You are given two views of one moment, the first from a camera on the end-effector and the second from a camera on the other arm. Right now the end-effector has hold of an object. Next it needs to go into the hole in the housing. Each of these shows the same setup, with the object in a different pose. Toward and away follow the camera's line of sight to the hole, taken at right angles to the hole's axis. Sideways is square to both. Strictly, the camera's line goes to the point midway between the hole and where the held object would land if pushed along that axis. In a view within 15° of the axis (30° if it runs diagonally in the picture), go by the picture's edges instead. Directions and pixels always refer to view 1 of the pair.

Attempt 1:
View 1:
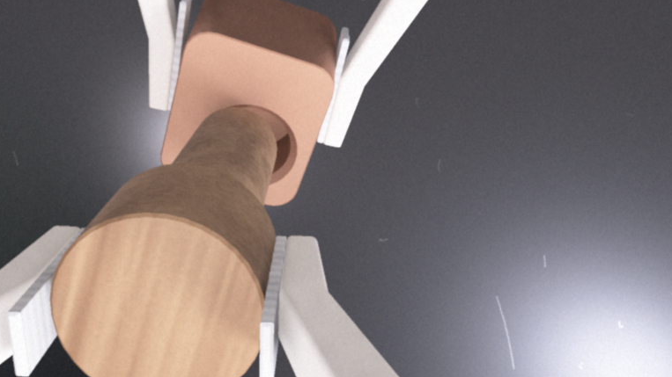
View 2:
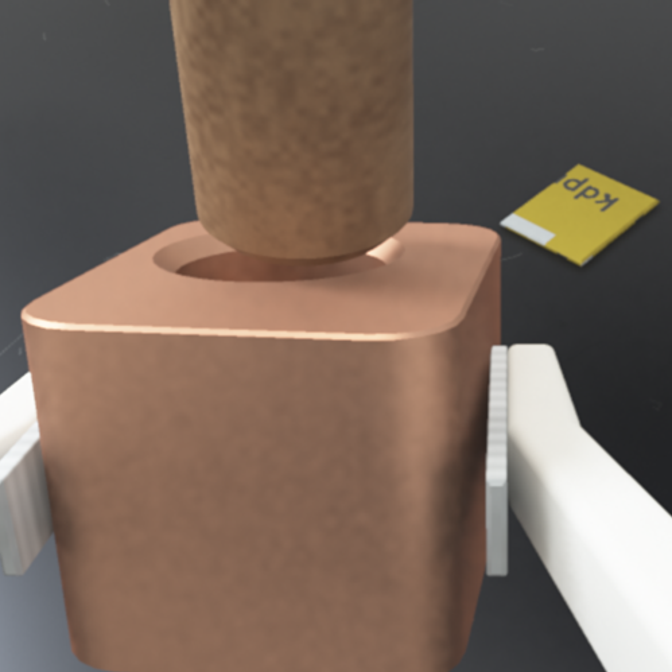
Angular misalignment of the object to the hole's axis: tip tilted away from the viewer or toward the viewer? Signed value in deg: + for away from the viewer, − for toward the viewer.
17
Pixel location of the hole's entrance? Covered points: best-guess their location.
[249, 147]
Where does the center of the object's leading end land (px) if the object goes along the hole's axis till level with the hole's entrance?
[237, 139]

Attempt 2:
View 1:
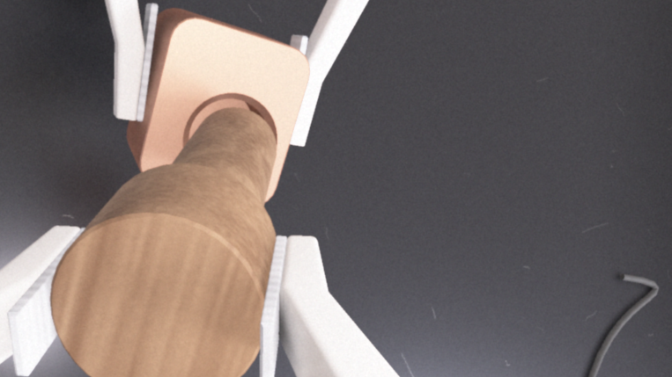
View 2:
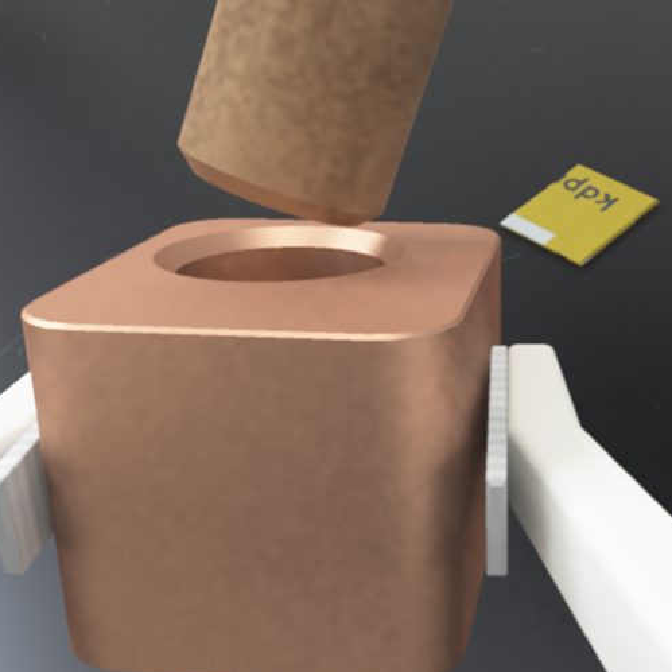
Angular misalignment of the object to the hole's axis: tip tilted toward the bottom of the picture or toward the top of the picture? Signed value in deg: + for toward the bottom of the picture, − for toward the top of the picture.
0
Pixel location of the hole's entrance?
[231, 141]
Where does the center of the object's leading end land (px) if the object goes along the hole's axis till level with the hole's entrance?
[231, 141]

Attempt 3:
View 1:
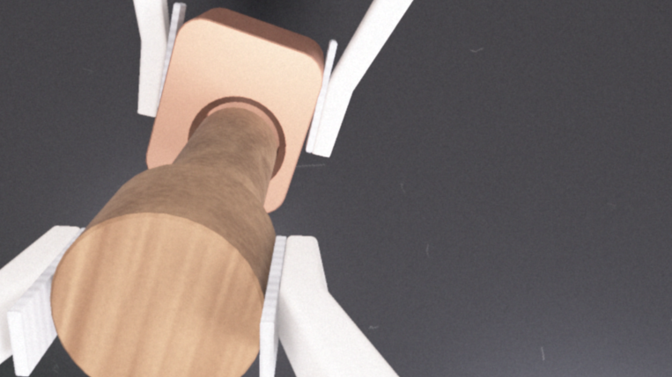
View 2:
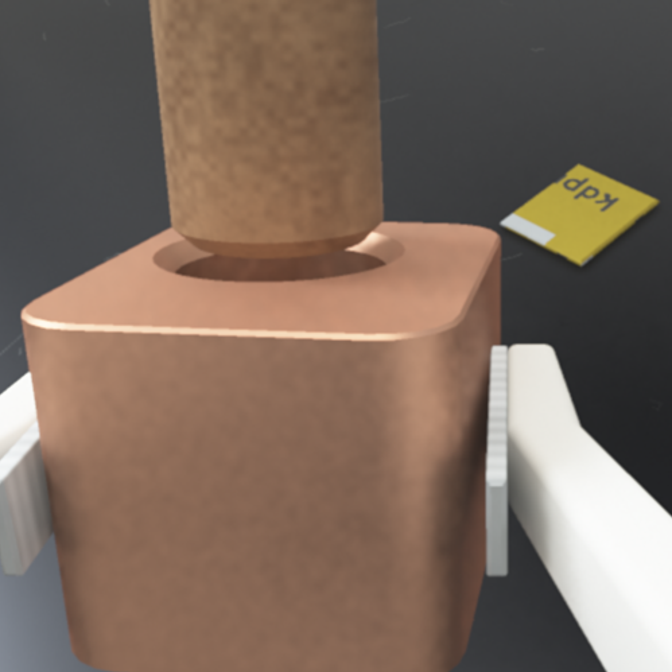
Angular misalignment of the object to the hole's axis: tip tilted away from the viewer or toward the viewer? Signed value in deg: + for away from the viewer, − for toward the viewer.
0
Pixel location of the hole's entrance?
[236, 145]
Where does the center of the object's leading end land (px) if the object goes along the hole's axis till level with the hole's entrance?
[236, 145]

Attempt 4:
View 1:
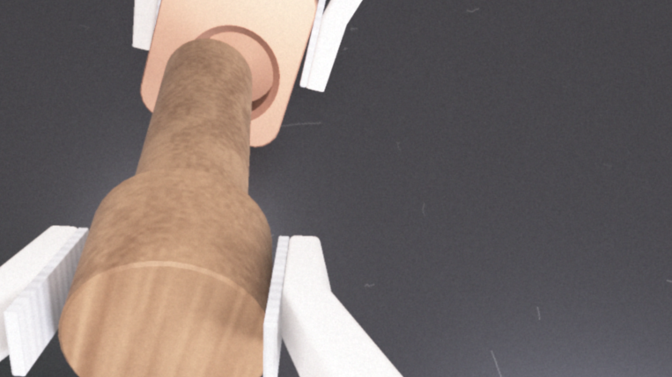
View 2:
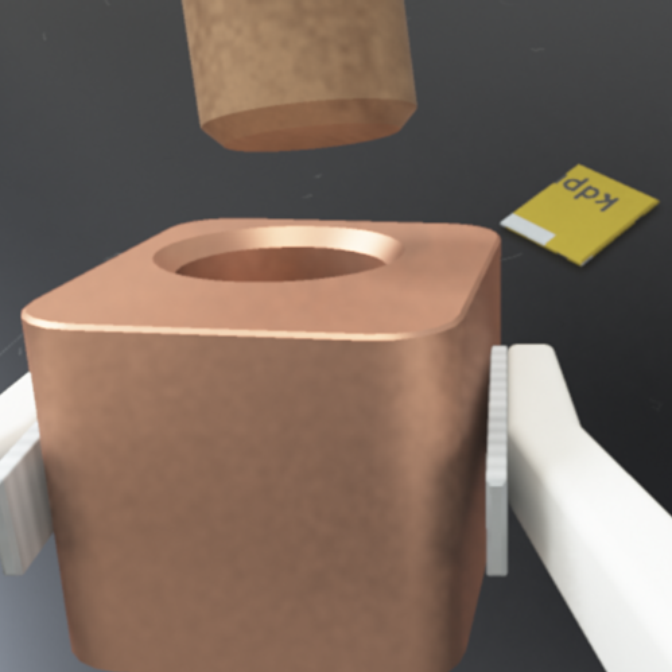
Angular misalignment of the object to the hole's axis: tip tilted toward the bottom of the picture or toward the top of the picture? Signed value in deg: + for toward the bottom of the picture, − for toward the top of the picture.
-15
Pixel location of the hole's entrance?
[230, 76]
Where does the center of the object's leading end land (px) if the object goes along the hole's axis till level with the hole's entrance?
[216, 69]
